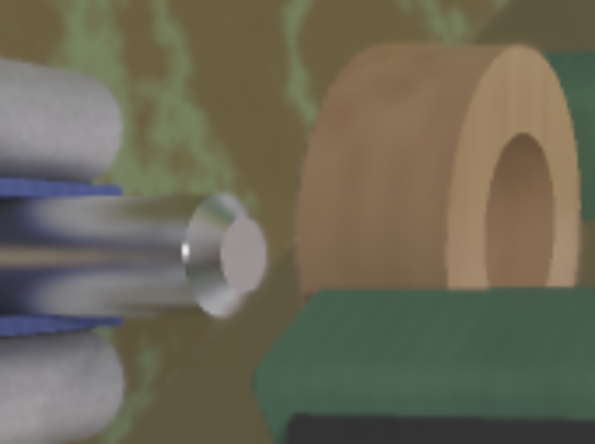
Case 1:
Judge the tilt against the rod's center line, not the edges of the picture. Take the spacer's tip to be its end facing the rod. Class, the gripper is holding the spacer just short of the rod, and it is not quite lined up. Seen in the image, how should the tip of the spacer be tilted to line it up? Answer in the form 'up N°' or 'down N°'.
down 3°
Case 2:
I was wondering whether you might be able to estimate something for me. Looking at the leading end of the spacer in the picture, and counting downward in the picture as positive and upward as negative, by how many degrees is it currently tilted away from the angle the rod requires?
-3°
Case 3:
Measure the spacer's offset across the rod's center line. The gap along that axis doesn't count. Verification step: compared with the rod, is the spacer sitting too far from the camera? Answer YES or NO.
NO
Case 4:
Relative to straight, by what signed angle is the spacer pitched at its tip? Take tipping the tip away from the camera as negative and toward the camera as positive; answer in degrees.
+3°
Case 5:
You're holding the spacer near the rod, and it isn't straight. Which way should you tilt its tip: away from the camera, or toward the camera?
away
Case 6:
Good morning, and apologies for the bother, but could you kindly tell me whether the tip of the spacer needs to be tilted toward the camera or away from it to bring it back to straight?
Away
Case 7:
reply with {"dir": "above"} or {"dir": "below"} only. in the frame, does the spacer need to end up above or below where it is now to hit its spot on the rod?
{"dir": "below"}
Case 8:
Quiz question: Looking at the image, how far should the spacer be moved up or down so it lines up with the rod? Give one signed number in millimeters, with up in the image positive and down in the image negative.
-1.8 mm
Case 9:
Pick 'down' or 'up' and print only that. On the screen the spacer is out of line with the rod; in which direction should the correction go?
down
